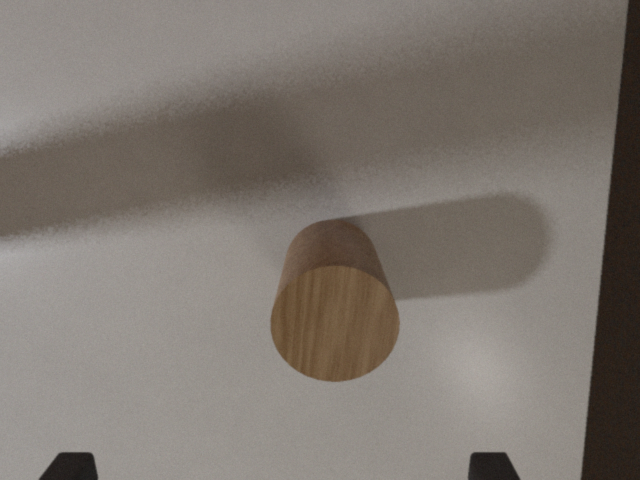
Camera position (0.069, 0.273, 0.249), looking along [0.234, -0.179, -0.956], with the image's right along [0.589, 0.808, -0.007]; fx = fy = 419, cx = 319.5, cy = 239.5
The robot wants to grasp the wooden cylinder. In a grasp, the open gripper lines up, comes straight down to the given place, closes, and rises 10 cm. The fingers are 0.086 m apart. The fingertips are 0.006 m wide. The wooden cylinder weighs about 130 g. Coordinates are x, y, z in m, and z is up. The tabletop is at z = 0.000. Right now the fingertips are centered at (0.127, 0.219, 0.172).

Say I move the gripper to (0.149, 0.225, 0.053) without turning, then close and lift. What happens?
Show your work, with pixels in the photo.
Open fingertips: (255, 300) and (423, 300)
Their height above the table: 0.053 m
Way in: clear.
The fingers overlap it by 0.027 m from their tips.
Width at the pads: 0.057 m
Once gripped, the pads press on it head-on.
Weight: about 130 g
Center of mass: (332, 290), 0.000 m horizontally from the middle of where it's gripped
The pads can hold that.
Answer: It's held firmly, and lifts cleanly.
